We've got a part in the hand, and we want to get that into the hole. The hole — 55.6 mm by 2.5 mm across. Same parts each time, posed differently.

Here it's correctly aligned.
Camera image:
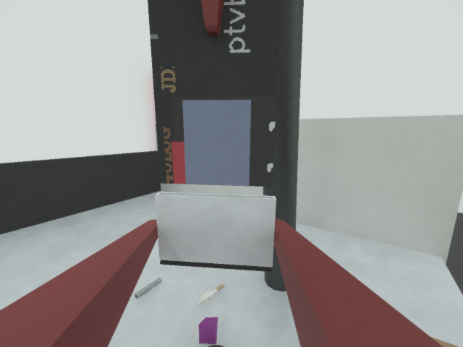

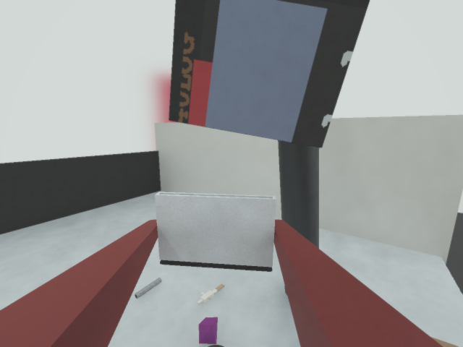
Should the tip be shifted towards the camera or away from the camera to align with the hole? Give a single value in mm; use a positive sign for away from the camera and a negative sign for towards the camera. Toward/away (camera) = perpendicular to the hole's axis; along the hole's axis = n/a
+22.8
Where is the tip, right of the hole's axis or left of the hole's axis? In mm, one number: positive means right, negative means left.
+12.0

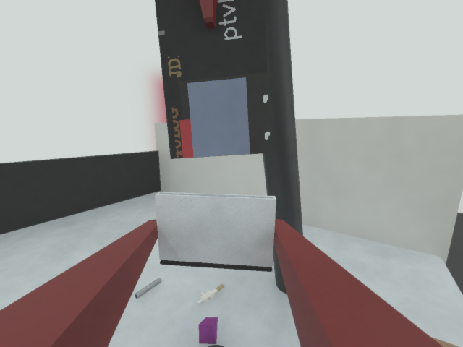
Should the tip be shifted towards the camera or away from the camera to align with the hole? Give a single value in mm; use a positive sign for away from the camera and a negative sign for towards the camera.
-14.7
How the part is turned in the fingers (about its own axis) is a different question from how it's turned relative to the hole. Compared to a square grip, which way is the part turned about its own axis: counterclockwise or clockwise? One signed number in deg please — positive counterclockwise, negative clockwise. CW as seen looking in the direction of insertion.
0
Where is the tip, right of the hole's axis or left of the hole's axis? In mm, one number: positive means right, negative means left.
+2.5

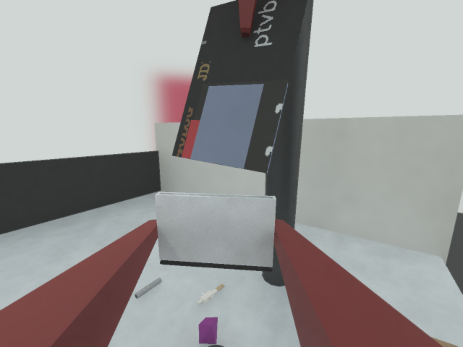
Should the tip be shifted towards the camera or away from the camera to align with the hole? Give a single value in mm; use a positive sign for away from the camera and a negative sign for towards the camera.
-0.1
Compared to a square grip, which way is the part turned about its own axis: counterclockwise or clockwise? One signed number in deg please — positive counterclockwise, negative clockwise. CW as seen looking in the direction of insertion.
-27
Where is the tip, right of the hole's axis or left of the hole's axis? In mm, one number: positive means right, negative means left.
-0.6

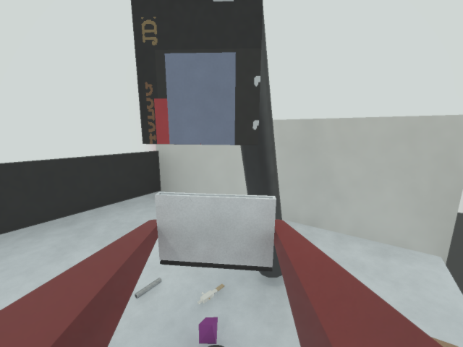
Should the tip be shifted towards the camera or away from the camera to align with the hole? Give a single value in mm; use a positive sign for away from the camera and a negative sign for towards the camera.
-1.9
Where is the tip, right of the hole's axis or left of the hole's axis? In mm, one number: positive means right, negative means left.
-6.8

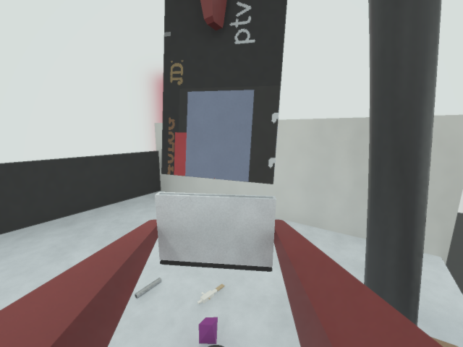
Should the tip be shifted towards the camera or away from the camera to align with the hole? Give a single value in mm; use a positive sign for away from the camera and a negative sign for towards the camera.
+4.0
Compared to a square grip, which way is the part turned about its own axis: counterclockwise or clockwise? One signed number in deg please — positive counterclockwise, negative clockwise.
+22
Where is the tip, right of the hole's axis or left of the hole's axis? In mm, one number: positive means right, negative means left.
-0.6

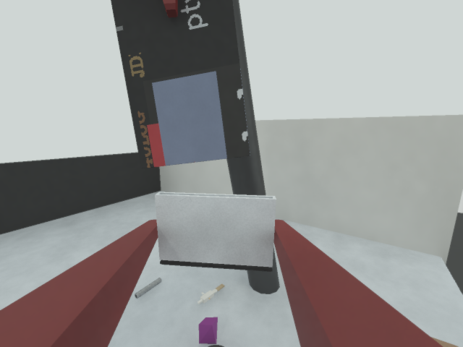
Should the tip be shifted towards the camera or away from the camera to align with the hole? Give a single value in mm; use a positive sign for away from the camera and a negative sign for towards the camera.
-2.8
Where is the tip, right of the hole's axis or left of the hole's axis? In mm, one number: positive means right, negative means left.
-9.8

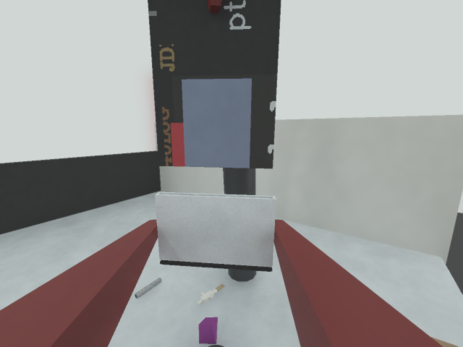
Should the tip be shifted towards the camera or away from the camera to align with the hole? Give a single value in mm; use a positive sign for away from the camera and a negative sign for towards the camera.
+0.1
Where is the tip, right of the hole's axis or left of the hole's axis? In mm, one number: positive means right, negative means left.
0.0
